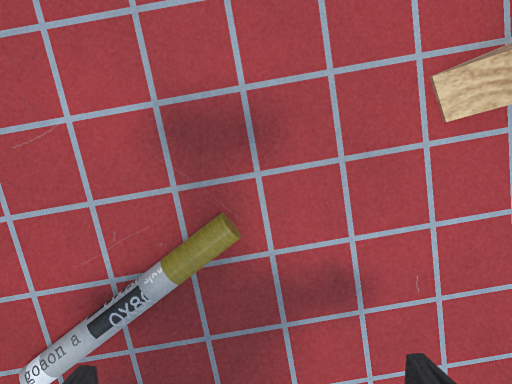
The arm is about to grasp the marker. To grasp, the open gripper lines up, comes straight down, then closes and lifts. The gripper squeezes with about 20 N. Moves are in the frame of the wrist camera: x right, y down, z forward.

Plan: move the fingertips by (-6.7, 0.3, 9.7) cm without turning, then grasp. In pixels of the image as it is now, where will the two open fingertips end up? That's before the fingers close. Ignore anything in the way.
(42, 304) and (215, 298)

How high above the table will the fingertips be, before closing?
0.5 cm

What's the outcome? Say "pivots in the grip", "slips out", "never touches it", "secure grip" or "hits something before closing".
secure grip

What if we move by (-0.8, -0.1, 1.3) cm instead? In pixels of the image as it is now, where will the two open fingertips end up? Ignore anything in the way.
(90, 360) and (366, 350)

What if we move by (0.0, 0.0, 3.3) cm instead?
(132, 342) and (373, 334)

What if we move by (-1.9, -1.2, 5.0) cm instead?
(98, 298) and (317, 291)

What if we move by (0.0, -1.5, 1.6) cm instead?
(117, 316) and (387, 306)
